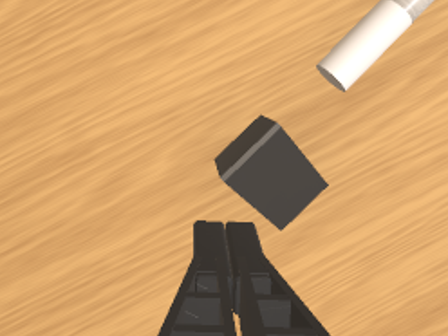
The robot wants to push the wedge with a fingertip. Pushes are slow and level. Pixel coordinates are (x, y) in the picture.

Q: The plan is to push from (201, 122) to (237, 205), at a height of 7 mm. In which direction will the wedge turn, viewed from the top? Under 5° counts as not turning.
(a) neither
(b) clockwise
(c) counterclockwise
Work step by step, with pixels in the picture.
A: In the picture, it goes mostly down.
The center of mass is at (265, 167).
The push's line passes left of the center of mass.
Pushing down, left of the center of mass, turns it counterclockwise.
Answer: c
